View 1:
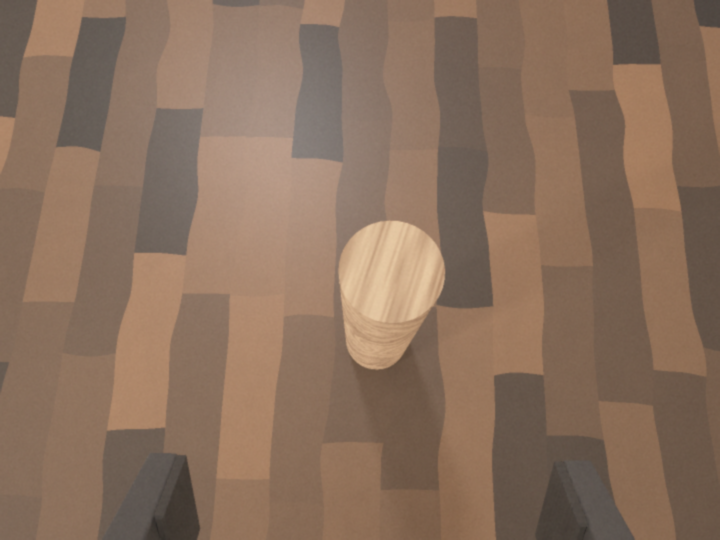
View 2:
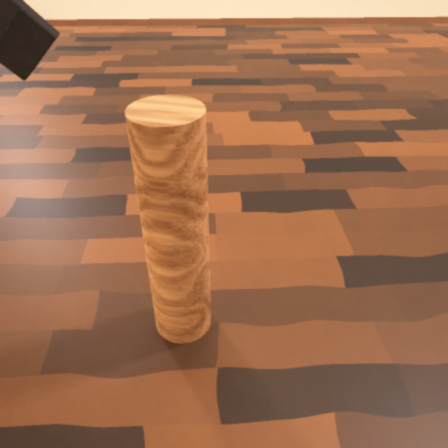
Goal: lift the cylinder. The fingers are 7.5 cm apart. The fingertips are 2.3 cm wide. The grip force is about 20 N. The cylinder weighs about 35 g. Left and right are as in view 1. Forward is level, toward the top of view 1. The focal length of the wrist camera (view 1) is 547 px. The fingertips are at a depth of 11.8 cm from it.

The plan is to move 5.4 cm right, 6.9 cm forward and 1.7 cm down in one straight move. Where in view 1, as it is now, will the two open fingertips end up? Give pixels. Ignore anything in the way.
(426, 221) and (693, 226)

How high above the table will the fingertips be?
9.3 cm

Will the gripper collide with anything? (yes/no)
yes

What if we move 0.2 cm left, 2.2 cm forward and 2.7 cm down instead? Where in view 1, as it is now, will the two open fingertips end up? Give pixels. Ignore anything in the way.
(223, 396) and (497, 401)

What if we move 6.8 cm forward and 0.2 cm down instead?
(219, 204) and (515, 209)

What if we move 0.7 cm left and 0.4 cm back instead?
(161, 510) and (513, 516)

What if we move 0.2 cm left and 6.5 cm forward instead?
(206, 208) and (508, 214)

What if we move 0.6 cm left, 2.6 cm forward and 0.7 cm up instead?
(168, 365) and (516, 371)
